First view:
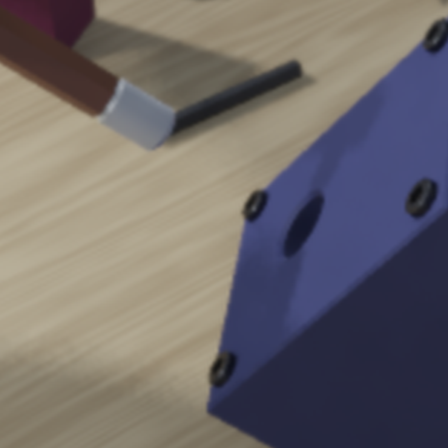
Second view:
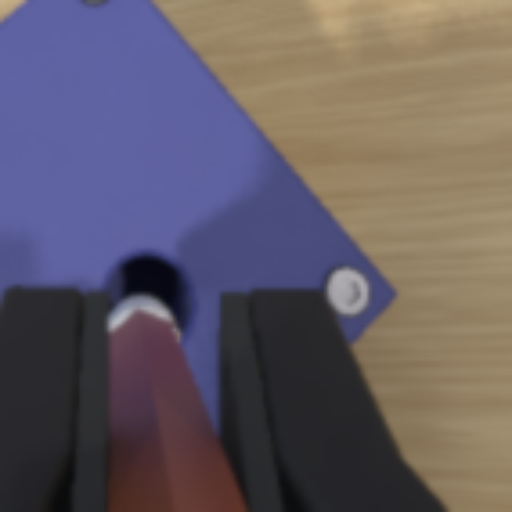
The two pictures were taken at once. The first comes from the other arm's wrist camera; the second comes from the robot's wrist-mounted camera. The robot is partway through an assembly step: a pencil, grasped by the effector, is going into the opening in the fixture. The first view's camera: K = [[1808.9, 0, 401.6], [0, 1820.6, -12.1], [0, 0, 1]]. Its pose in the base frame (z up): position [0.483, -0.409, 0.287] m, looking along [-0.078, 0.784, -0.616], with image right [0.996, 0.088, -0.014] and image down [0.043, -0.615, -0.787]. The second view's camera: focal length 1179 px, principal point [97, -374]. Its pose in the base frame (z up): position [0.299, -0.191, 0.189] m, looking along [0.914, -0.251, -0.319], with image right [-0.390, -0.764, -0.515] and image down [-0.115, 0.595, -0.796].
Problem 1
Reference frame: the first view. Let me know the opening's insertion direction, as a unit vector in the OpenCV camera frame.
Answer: [0.79, 0.52, 0.33]
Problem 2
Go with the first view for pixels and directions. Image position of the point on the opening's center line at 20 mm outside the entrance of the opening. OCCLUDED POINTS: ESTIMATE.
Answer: [209, 169]
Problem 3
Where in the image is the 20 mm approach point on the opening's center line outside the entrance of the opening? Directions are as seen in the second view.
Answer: [151, 321]
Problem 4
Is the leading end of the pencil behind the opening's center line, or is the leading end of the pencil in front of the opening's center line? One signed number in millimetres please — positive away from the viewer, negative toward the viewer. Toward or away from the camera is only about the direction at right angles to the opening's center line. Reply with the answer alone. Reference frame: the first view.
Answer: 0.6
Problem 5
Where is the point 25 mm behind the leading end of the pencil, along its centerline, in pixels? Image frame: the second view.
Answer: [147, 368]
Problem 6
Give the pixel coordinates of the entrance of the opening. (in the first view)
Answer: [300, 224]
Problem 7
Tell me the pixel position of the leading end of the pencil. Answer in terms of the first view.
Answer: [164, 132]
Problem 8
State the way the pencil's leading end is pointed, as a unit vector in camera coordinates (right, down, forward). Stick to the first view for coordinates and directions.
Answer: [0.79, 0.52, 0.33]
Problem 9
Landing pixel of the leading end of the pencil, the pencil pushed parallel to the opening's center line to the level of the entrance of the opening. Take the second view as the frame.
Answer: [136, 307]
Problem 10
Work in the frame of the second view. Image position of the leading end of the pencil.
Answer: [140, 335]
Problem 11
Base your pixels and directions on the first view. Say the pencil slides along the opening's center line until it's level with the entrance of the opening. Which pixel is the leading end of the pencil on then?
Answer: [303, 216]
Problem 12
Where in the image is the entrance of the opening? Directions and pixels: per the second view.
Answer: [147, 304]
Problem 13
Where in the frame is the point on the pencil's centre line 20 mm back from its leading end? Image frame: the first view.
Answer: [67, 75]
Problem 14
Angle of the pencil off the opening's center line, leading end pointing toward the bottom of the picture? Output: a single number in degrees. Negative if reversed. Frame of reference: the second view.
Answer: 0.0
